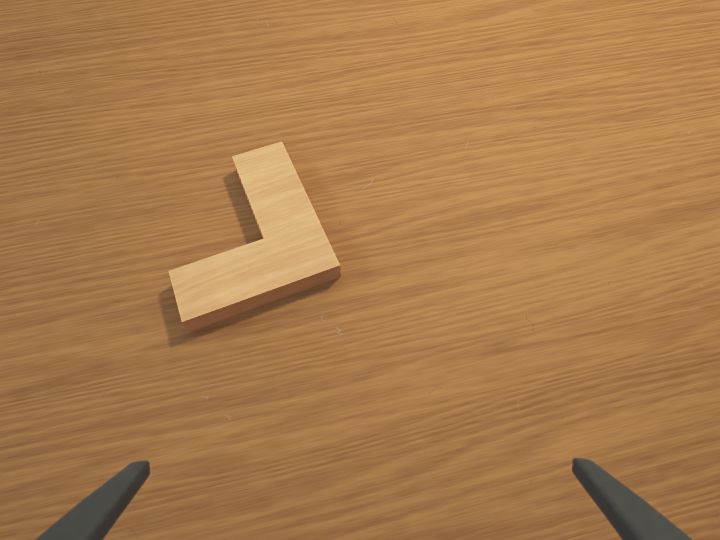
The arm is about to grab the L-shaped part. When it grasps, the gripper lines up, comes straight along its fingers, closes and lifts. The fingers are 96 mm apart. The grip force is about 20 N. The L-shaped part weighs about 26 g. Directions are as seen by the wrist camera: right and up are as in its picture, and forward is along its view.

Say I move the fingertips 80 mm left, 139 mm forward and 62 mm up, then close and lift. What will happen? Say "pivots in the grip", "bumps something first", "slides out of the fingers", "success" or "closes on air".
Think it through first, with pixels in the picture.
Open fingertips: (106, 236) and (296, 235)
Their height above the table: 6 mm
Way in: a finger hits the L-shaped part at (296, 240).
Answer: bumps something first

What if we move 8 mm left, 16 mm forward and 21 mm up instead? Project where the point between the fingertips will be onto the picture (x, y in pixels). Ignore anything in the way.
(331, 361)

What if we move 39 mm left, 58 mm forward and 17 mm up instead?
(248, 351)
